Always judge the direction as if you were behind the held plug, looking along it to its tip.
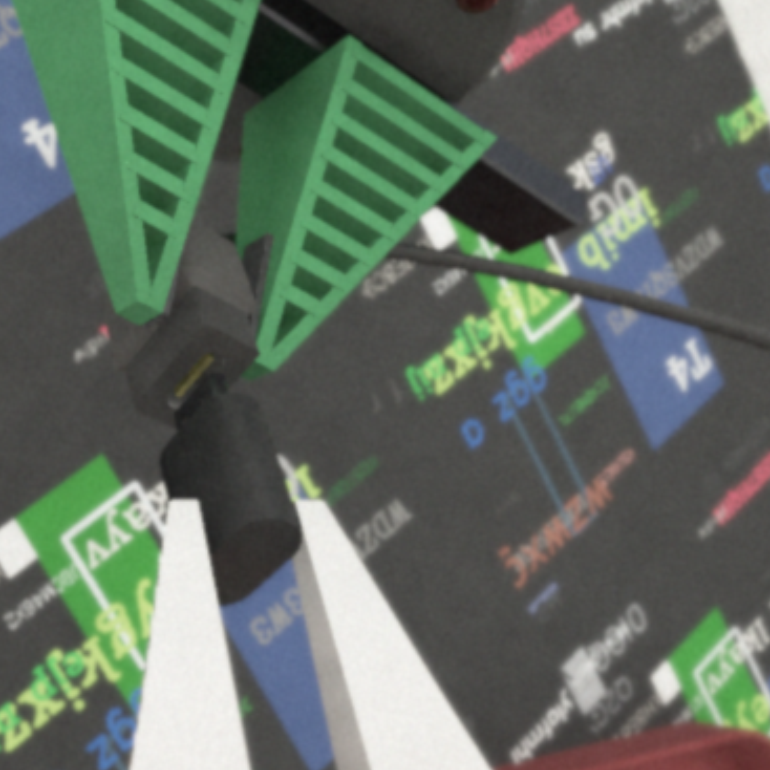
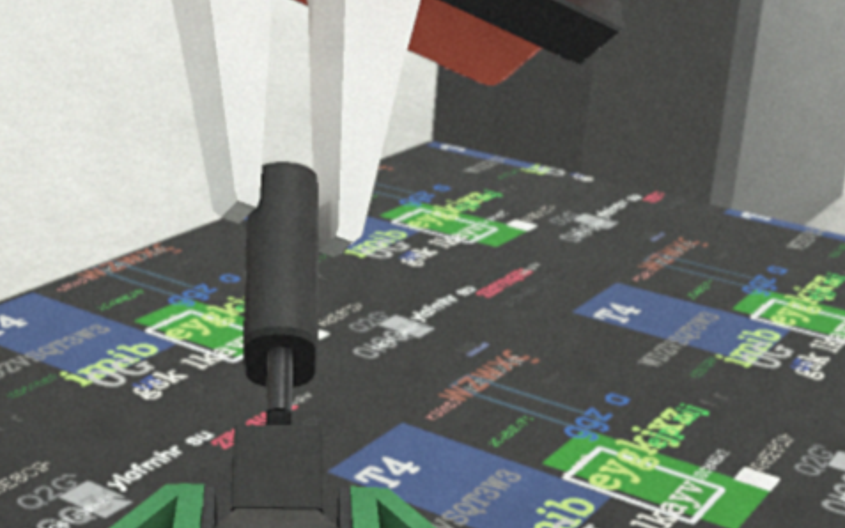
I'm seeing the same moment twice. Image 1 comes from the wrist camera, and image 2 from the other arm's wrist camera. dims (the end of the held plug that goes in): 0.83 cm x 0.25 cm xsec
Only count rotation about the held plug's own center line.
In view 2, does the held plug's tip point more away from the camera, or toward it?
Toward
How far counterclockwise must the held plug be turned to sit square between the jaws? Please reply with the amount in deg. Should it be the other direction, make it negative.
30.7
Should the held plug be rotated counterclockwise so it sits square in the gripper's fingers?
Yes
